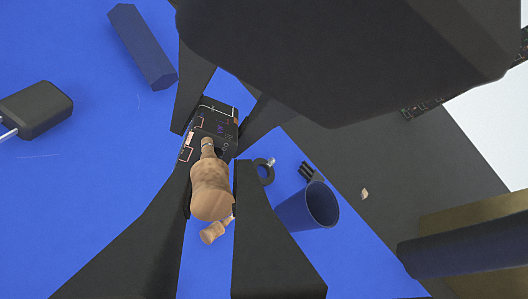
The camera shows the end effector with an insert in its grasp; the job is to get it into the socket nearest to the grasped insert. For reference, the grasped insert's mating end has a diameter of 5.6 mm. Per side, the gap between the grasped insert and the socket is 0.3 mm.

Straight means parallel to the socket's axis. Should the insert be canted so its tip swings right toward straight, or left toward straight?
Right
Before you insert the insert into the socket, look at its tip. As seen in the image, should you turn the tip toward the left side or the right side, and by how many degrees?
The right side, 9 degrees
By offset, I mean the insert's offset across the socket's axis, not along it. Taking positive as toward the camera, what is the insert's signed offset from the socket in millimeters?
+6.0 mm
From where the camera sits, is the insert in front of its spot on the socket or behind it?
in front
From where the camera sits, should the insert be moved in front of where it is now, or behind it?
behind
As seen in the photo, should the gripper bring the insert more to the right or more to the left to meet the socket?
It should bring it more to the right.
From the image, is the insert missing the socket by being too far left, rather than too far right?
Yes
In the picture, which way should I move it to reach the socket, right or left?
right
